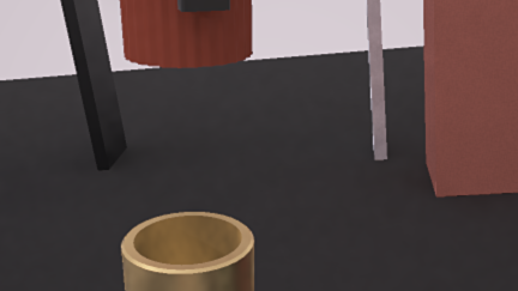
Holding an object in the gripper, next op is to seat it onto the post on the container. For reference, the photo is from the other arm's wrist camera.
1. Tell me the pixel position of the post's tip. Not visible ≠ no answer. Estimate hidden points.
(188,238)
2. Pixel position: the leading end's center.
(189,54)
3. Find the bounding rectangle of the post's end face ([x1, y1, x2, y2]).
[123, 212, 250, 269]
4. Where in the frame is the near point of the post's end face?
(189,269)
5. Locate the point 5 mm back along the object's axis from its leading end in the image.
(188,33)
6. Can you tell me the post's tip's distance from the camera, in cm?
12.8 cm
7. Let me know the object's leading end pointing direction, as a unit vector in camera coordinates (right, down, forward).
[0.00, 0.94, 0.35]
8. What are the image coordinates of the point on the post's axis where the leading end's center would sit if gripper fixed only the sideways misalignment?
(182,112)
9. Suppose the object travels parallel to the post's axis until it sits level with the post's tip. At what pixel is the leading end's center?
(193,149)
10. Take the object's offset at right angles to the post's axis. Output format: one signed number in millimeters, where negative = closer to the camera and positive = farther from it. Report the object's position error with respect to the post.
49.3
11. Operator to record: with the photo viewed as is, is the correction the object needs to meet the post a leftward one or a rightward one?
Leftward
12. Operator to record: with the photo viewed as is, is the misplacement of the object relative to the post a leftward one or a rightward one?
Rightward
